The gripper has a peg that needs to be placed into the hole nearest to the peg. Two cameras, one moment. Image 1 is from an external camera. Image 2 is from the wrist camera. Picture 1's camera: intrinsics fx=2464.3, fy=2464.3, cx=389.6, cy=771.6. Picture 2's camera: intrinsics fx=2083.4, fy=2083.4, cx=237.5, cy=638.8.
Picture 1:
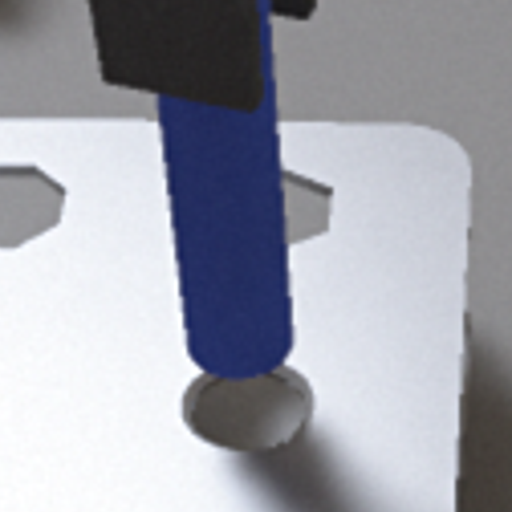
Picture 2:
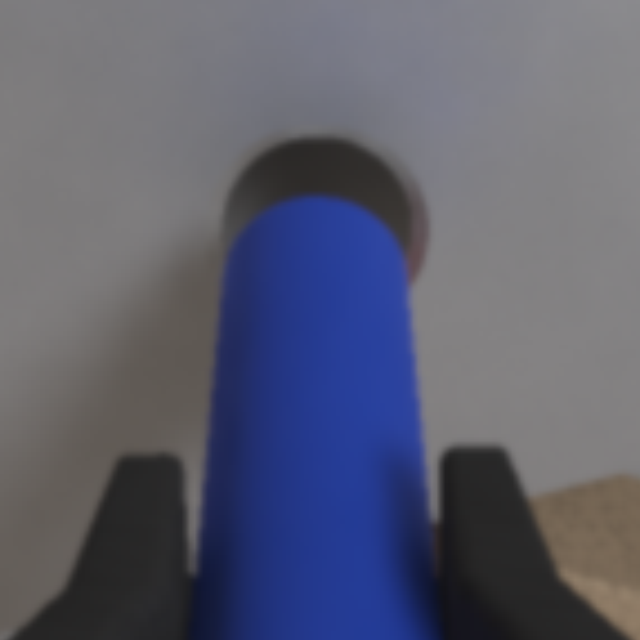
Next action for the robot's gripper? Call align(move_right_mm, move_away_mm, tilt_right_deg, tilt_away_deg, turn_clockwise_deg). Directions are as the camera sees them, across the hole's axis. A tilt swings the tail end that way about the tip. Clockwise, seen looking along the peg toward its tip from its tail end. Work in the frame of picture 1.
align(0.2, 0.2, 0, 0, 0)
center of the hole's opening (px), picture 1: (247, 403)
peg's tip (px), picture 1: (240, 342)
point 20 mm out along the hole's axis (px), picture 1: (238, 306)
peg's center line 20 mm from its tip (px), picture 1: (230, 239)
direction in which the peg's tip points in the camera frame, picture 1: [0.03, 0.62, 0.79]
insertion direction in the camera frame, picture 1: [0.03, 0.62, 0.79]
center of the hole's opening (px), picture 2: (317, 233)
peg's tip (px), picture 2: (314, 286)
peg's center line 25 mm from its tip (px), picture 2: (314, 406)
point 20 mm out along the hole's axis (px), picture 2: (317, 317)
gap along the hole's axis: 0.0131 m
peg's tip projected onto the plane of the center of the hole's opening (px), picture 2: (314, 233)
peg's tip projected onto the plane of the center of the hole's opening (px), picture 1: (246, 404)
